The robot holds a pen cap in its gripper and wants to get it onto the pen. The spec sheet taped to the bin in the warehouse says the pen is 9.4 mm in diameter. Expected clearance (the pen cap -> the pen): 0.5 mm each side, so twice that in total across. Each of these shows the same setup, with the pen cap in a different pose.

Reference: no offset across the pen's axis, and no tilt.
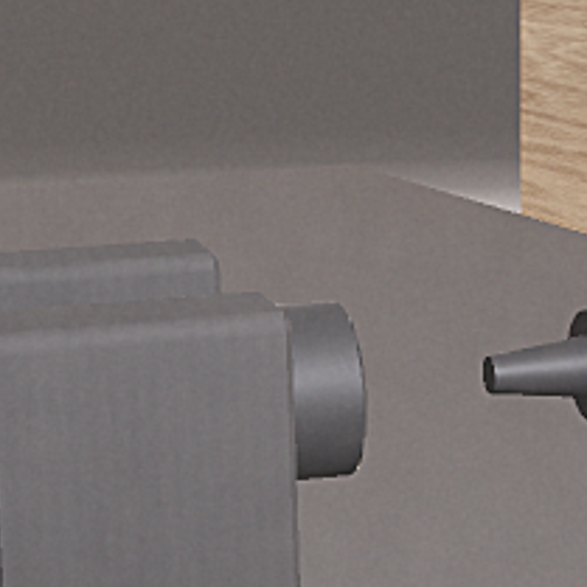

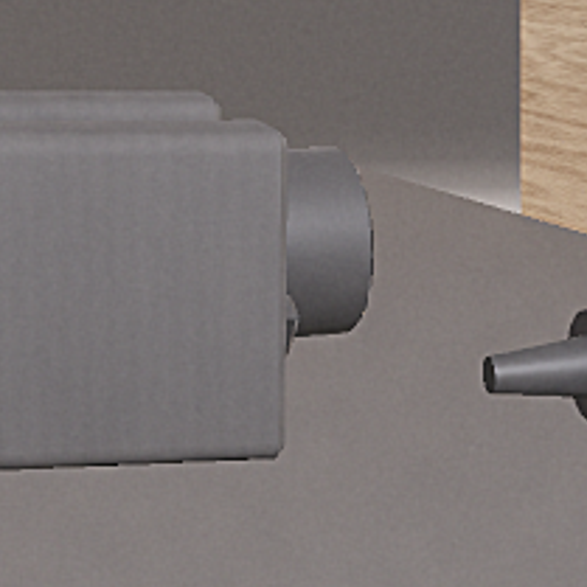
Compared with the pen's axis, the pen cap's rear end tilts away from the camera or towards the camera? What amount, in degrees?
Towards, 7°
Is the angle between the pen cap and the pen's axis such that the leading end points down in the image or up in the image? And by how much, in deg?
0°
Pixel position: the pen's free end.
(489, 375)

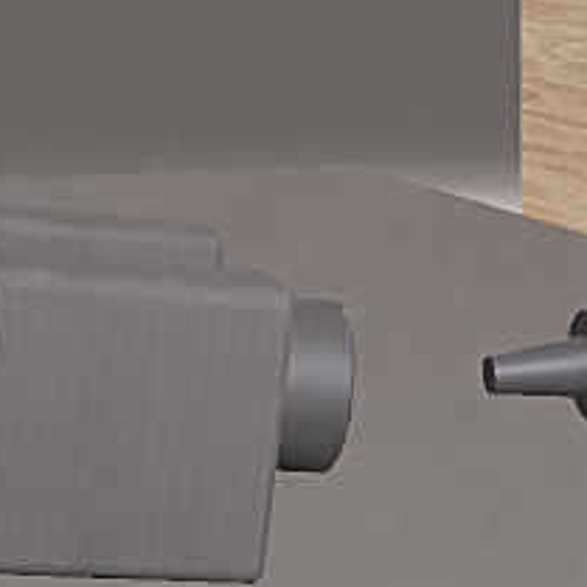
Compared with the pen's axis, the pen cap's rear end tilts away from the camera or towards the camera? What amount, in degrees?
Towards, 2°
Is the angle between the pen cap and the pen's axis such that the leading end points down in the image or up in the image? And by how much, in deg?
Down, 9°
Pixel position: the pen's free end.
(489, 375)
